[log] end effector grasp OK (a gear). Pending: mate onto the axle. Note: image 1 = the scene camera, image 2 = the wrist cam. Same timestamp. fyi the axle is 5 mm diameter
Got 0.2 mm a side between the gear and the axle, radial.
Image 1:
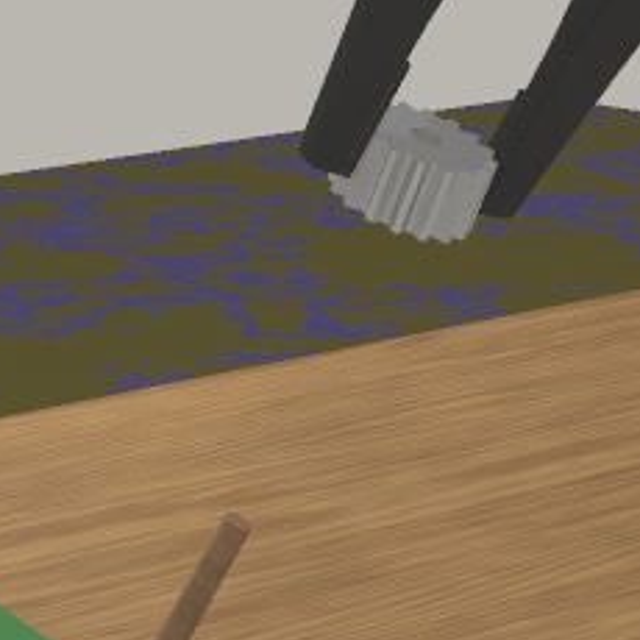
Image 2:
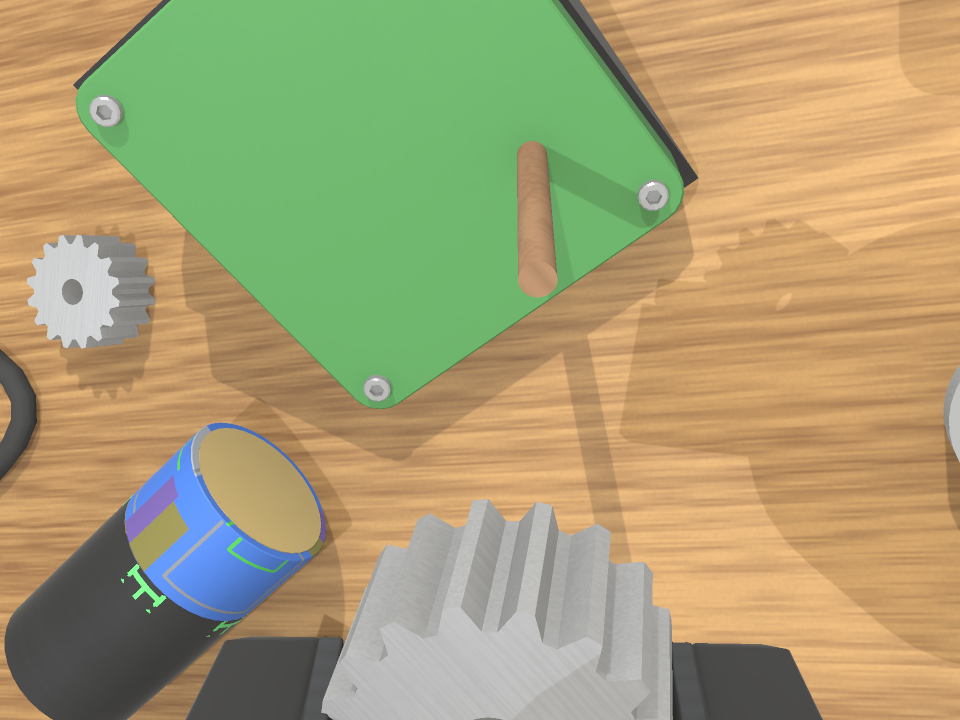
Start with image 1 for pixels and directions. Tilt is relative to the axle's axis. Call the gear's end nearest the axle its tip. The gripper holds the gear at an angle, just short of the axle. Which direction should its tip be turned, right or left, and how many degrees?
Left, 7 degrees
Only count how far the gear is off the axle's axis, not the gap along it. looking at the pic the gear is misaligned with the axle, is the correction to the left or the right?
to the right
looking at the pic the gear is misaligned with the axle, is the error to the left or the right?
to the left
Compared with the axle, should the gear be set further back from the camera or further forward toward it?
Further back
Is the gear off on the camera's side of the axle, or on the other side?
the camera's side
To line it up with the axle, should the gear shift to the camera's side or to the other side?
the other side
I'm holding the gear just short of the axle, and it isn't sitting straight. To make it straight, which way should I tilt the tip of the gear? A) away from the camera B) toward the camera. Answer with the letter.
B
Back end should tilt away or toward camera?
away
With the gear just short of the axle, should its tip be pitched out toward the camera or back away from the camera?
Out toward the camera
